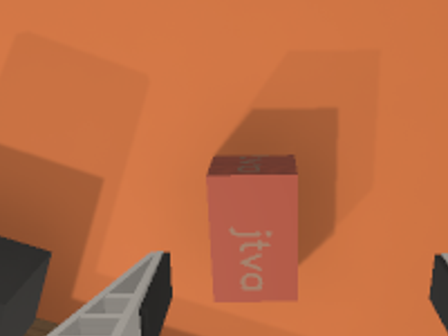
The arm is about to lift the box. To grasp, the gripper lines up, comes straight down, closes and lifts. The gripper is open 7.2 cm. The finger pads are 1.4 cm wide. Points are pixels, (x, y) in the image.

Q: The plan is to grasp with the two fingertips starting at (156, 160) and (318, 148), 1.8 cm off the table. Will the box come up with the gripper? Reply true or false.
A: false
